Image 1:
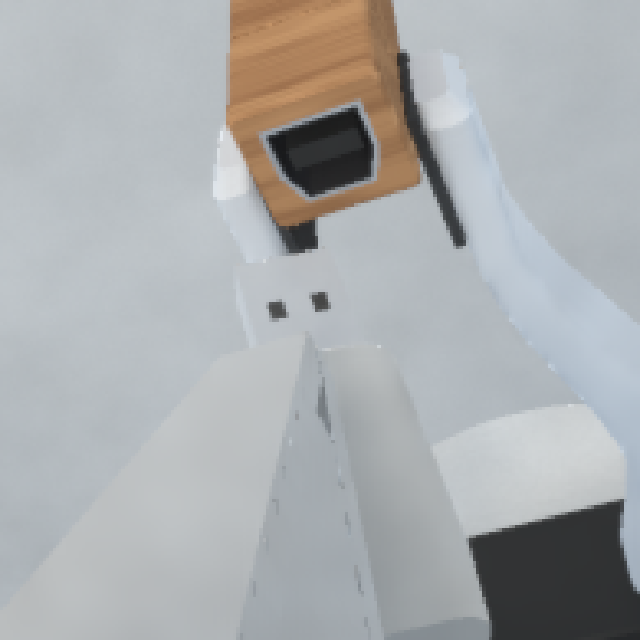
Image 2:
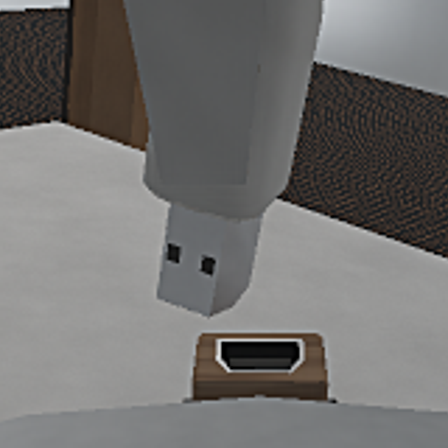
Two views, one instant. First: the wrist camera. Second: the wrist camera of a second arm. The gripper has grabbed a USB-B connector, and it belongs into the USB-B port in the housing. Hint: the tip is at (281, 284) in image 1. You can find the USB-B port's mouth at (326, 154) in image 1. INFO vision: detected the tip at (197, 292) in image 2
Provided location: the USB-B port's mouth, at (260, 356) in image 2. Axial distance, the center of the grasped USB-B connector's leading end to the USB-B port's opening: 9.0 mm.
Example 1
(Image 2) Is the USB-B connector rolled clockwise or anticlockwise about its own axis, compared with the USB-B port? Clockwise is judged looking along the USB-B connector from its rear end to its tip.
Clockwise

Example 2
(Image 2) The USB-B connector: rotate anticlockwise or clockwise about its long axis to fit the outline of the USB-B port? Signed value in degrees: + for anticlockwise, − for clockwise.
19.8

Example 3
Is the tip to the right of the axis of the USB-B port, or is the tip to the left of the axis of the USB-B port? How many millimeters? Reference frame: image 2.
6.3 mm left

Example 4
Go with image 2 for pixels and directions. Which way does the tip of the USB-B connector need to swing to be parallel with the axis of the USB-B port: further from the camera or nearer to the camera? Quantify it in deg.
11.9 deg nearer

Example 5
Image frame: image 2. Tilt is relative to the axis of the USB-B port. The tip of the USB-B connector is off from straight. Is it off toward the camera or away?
away

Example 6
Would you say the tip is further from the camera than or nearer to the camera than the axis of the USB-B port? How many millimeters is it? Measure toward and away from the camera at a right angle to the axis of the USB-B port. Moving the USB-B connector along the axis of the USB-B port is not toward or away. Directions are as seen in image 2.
4.7 mm nearer
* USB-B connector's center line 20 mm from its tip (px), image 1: (348, 482)
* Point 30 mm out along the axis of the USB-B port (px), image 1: (344, 411)
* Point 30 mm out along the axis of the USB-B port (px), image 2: (261, 69)
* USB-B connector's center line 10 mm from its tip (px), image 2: (212, 203)
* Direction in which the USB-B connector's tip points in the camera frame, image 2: [-0.17, 0.84, 0.52]
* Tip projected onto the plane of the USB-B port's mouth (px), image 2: (199, 375)
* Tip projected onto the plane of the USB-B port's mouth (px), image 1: (280, 217)
